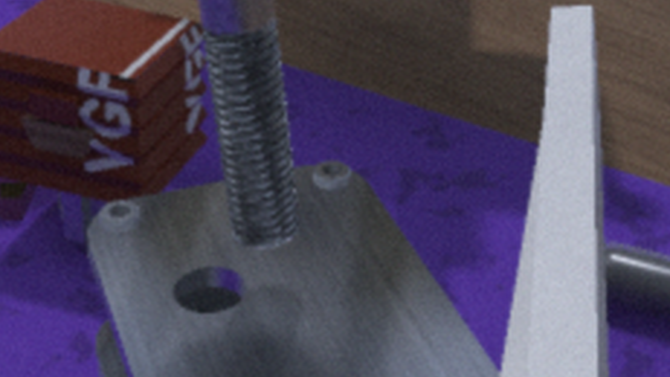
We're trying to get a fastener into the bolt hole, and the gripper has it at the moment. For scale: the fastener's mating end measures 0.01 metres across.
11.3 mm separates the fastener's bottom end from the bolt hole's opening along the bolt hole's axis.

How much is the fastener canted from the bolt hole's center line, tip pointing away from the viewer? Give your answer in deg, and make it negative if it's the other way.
-1
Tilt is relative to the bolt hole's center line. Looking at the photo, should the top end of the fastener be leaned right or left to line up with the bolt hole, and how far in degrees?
Right, 7°
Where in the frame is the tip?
(266, 229)
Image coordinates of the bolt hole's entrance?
(209, 289)
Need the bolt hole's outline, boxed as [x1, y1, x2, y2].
[173, 266, 246, 313]
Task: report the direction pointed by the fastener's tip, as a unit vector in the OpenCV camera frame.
[0.02, 0.89, 0.45]
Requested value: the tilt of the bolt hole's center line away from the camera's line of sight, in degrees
51°
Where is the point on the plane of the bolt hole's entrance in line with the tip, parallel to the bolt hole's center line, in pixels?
(265, 290)
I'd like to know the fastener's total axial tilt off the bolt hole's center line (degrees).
7°
